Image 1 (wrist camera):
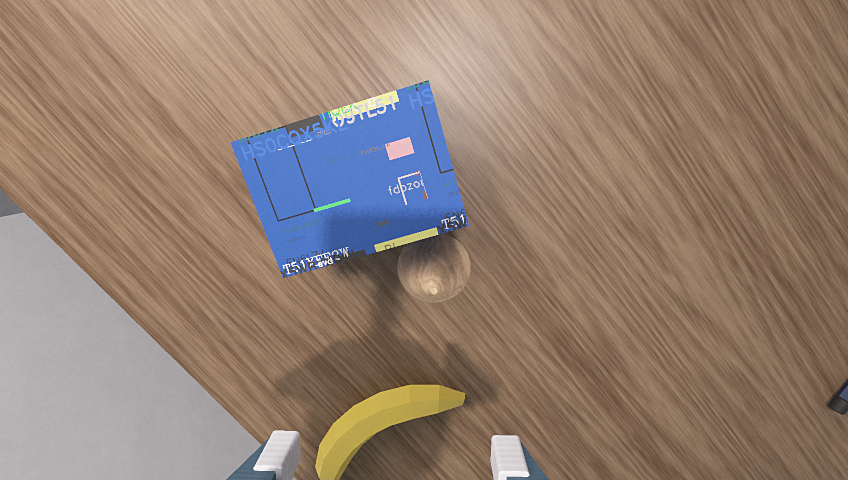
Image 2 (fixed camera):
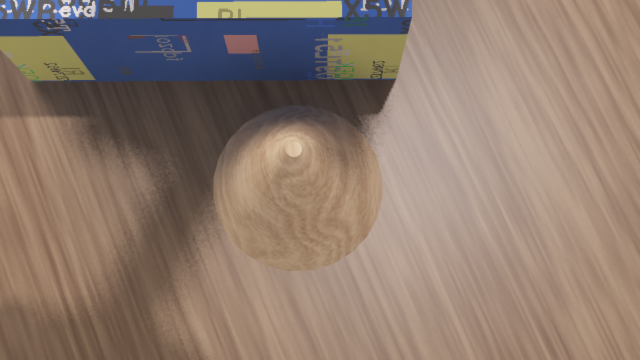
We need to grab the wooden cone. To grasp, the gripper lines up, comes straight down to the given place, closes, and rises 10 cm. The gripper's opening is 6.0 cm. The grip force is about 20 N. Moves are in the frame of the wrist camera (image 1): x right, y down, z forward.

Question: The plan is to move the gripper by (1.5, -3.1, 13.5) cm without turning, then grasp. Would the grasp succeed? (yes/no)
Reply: no

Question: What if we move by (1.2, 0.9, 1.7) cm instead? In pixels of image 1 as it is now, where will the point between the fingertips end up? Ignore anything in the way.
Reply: (433, 450)
